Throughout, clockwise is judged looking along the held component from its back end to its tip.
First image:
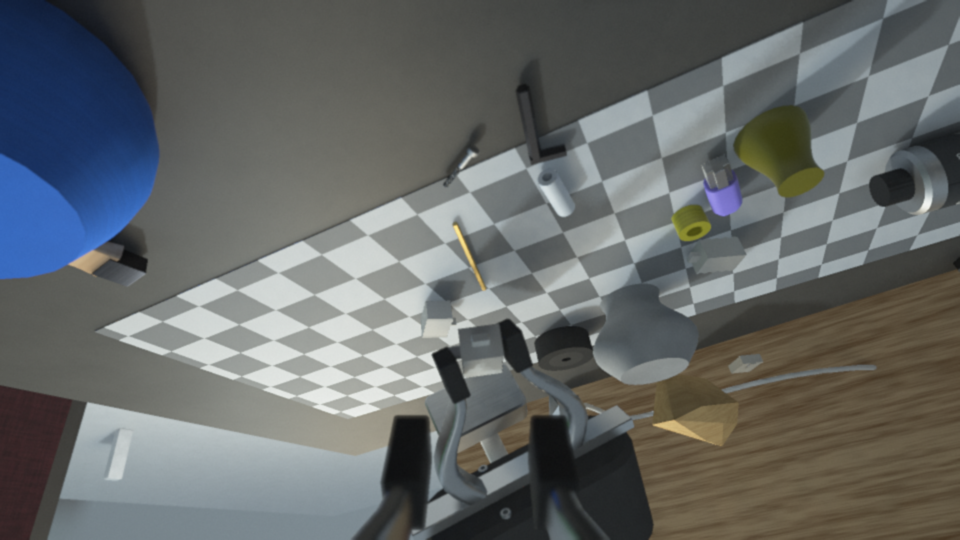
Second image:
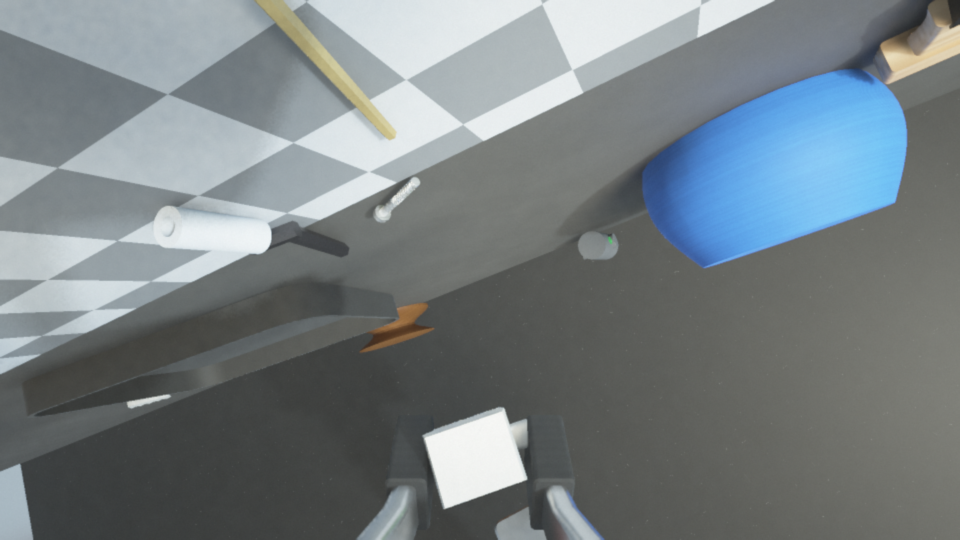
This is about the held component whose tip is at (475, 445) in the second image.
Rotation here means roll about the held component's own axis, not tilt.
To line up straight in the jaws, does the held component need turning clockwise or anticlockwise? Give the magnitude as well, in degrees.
clockwise, 18°
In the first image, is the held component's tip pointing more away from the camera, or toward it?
toward
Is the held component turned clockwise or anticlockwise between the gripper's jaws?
anticlockwise
